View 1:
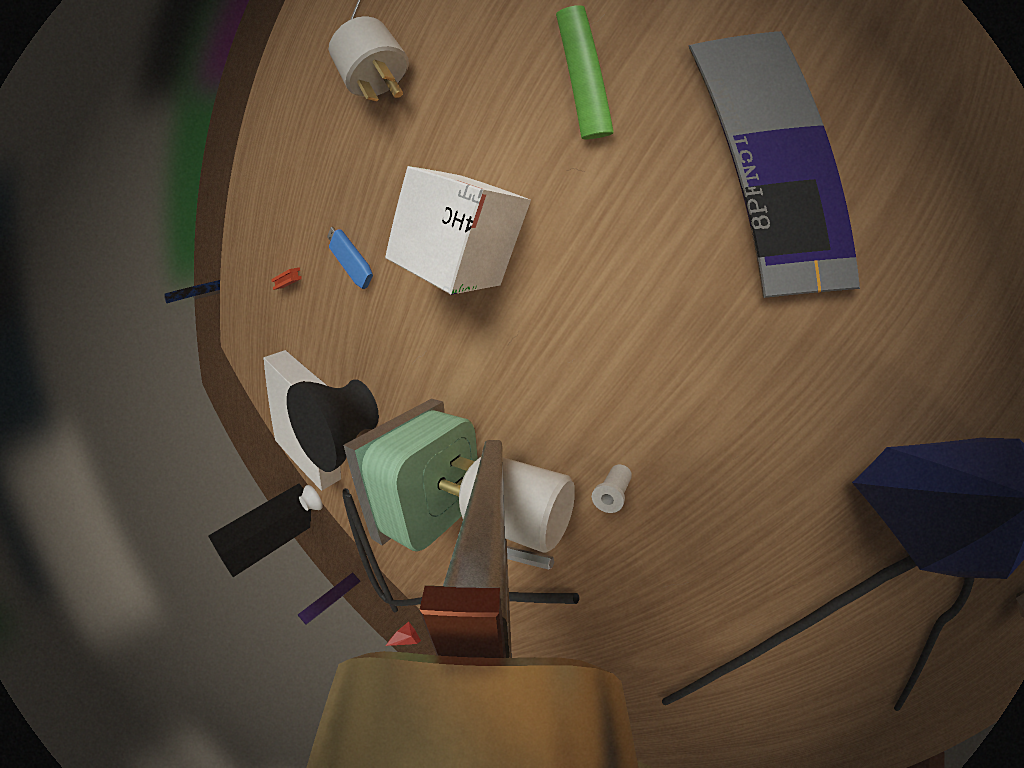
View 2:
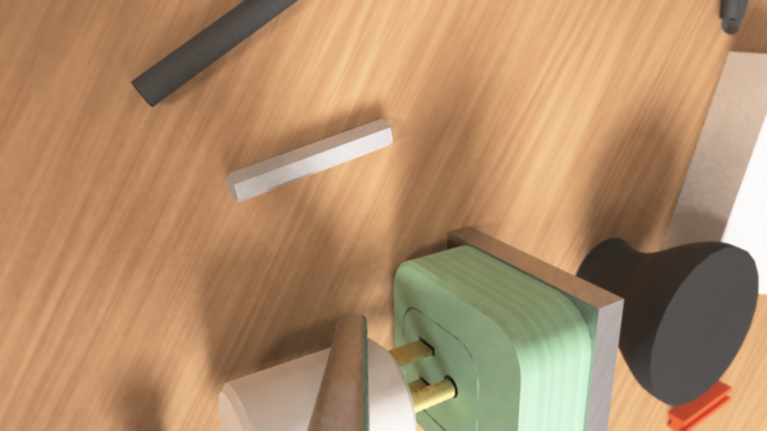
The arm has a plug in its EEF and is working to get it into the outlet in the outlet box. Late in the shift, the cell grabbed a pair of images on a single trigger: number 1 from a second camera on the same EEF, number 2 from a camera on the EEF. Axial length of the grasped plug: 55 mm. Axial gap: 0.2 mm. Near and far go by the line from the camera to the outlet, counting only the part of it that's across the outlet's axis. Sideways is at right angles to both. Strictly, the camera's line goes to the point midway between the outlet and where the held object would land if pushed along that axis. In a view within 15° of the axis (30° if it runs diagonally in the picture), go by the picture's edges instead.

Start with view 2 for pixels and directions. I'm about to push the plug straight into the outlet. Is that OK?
Yes. It's lined up and straight, so slide it straight in.
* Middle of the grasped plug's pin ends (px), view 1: [449, 477]
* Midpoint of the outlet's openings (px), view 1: [450, 477]
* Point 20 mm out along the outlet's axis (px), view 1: [486, 490]
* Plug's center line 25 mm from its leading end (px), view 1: [496, 494]
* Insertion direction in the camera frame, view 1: [-0.86, -0.16, 0.48]
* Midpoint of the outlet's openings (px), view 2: [437, 375]
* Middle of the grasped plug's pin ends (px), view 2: [437, 376]
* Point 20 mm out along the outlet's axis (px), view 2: [372, 400]
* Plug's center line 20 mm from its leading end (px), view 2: [372, 401]
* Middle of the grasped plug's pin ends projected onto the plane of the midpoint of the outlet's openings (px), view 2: [438, 375]
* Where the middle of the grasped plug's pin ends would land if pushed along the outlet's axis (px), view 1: [449, 477]
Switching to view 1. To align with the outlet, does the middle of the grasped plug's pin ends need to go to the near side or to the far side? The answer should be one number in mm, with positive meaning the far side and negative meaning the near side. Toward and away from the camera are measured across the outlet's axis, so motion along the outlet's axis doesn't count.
0
